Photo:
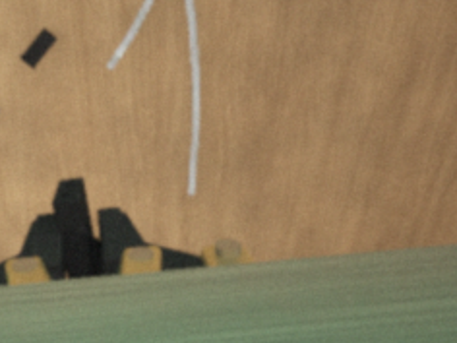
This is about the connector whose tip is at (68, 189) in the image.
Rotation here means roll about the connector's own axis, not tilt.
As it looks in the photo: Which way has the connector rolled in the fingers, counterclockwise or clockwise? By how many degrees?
8 degrees clockwise
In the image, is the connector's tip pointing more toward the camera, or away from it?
toward
